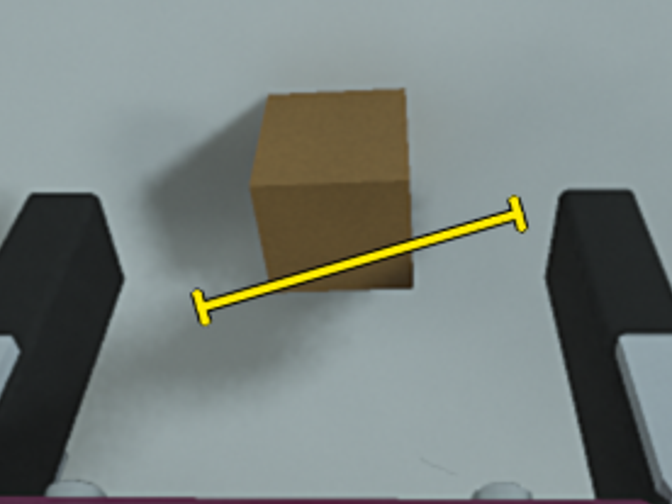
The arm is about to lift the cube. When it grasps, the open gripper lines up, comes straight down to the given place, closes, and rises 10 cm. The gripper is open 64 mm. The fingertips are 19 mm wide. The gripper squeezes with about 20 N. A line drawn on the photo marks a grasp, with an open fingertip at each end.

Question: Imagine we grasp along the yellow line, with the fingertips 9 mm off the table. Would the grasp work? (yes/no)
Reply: no
